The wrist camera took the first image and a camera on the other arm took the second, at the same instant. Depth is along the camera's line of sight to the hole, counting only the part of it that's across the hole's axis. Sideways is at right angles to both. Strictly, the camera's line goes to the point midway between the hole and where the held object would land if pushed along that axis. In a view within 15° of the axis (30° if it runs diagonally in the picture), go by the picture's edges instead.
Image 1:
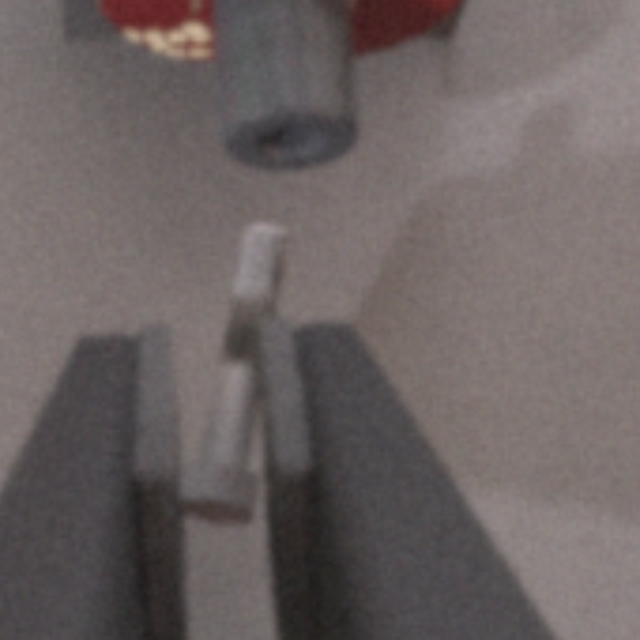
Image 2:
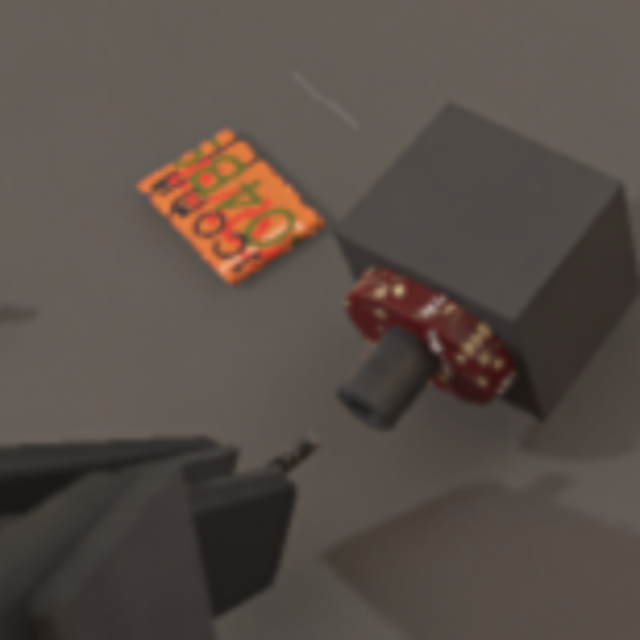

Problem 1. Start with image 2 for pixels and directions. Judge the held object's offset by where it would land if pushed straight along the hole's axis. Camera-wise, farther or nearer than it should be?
Nearer

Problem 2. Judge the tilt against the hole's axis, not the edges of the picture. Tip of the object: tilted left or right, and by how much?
Right by 11°

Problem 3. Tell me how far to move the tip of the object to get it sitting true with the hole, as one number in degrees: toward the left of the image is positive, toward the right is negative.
11°

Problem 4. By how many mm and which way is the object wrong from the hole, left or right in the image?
2.7 mm left

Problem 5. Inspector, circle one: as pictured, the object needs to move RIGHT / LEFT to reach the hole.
Right

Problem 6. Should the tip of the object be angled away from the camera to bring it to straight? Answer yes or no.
yes

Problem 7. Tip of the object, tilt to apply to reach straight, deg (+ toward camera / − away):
-8°
